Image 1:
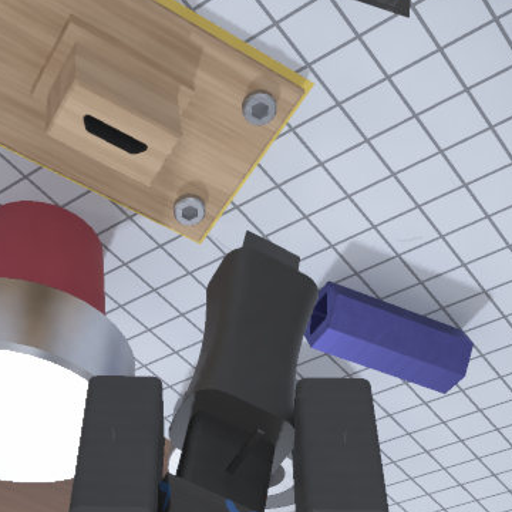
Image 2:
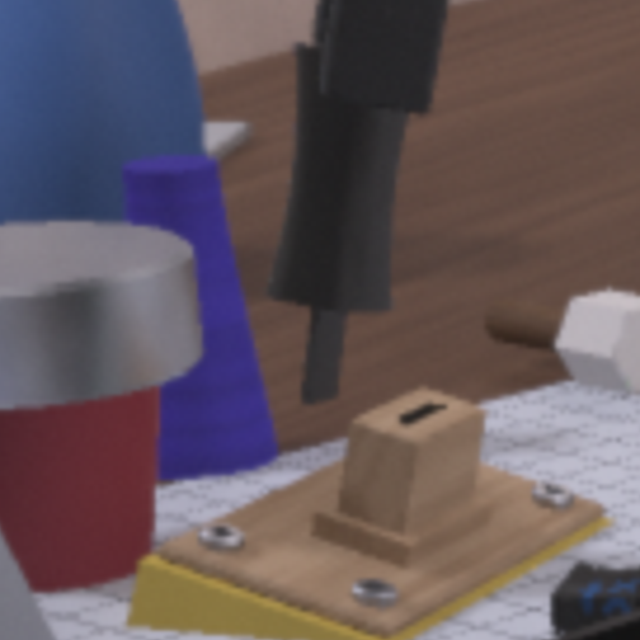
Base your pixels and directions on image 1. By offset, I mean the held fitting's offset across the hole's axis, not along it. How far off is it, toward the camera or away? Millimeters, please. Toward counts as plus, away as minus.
-16.7 mm
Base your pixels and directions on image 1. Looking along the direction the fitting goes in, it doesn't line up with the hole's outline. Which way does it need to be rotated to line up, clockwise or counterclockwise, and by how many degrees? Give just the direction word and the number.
clockwise 7
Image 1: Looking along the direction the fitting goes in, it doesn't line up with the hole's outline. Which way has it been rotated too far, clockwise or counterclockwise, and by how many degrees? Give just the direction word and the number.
counterclockwise 7
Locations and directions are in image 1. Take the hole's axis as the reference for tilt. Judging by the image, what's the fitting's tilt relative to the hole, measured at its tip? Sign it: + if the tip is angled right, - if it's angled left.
13°
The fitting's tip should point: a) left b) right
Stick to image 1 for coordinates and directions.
a
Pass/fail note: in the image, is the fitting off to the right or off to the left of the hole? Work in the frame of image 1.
Off to the right
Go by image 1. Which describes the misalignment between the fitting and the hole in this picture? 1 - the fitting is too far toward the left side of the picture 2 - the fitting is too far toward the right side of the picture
2
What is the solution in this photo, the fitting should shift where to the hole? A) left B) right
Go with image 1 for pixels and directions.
A
